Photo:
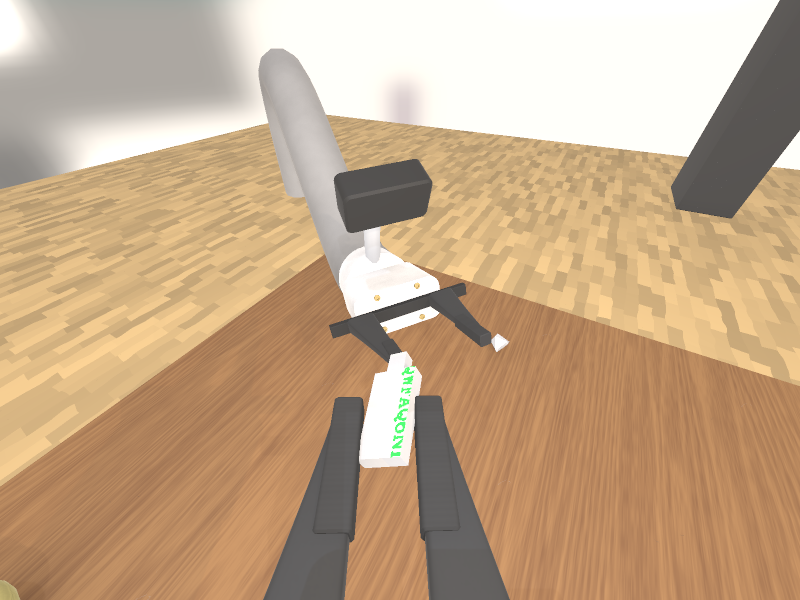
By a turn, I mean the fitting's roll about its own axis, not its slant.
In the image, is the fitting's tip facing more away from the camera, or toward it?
Away

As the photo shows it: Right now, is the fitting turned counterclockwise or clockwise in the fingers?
Counterclockwise

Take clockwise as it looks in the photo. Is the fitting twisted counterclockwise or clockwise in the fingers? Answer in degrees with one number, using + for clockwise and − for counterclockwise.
-27
